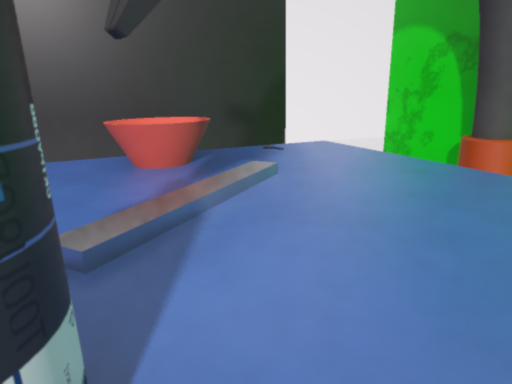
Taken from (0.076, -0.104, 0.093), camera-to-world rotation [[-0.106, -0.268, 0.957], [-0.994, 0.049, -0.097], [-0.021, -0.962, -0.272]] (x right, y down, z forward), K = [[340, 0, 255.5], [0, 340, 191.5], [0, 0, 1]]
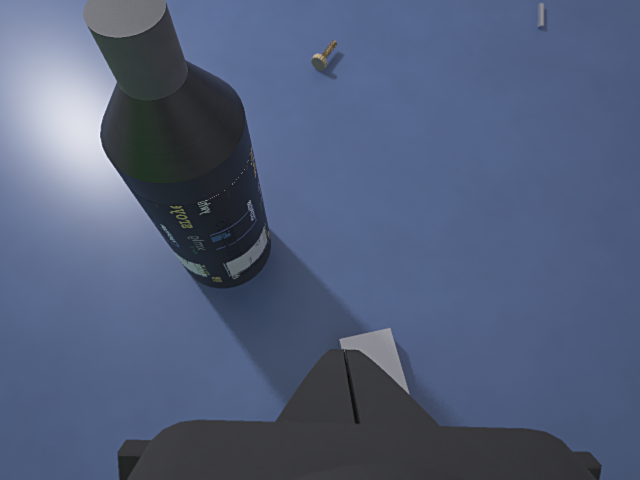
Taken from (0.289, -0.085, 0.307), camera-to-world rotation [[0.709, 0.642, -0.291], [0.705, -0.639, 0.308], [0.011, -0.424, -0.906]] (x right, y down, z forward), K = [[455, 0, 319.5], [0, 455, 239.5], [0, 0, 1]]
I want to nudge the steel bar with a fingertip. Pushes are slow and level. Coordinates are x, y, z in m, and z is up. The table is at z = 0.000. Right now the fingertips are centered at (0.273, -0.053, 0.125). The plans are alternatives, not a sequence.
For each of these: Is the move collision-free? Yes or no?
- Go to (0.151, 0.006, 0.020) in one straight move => No
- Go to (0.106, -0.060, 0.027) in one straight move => No
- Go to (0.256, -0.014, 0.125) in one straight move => Yes
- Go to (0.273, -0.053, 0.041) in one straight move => Yes
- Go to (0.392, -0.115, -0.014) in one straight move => No
